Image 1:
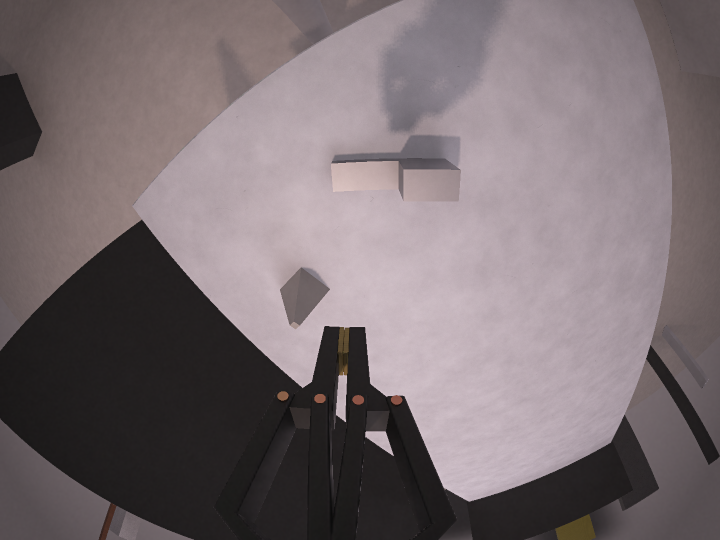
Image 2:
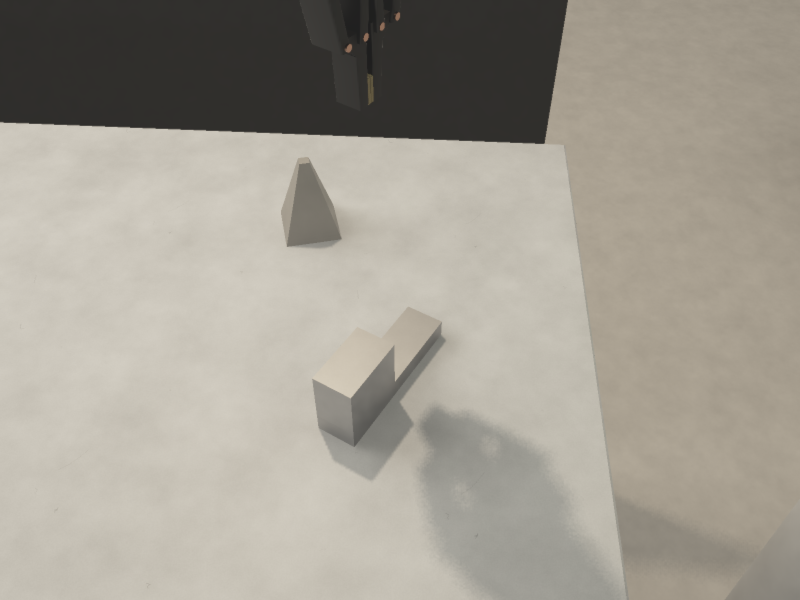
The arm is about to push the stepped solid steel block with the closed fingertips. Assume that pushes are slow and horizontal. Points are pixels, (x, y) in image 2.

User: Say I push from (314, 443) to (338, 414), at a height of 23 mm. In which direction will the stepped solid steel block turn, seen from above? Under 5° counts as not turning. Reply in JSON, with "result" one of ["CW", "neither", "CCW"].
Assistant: {"result": "neither"}
